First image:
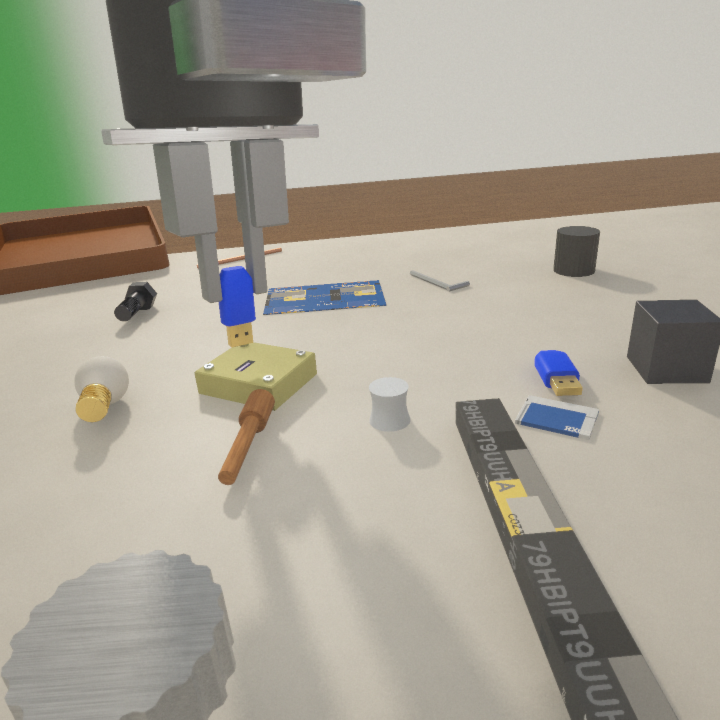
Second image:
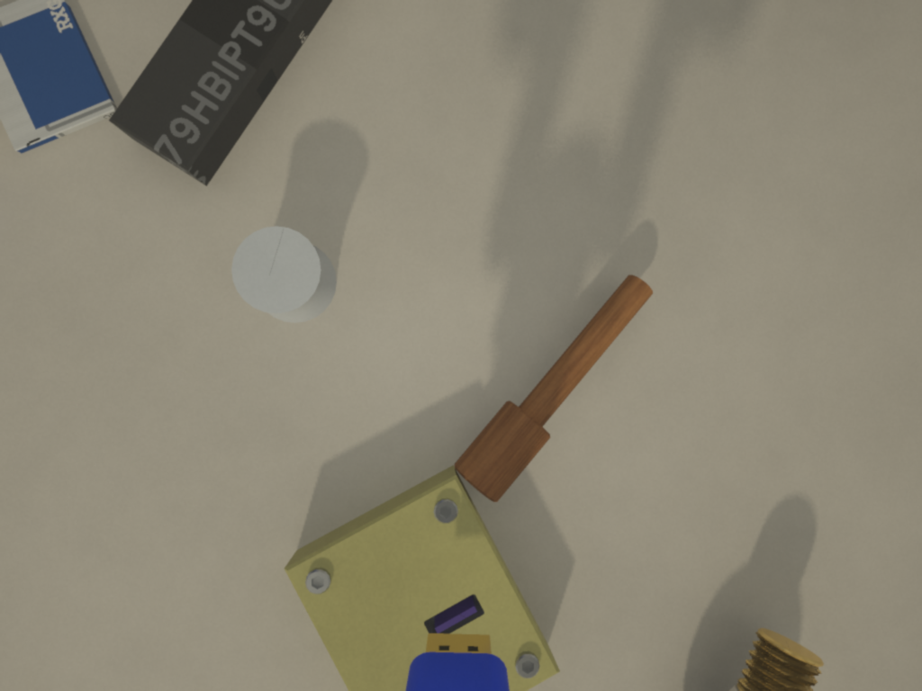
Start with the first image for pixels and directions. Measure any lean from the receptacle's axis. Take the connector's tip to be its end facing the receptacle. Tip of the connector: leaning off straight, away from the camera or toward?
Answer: Toward
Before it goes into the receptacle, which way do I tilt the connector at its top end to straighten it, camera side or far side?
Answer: Camera side
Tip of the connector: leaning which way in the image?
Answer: Left
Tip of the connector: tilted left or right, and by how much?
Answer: Left by 3°
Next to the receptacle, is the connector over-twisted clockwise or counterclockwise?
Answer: clockwise
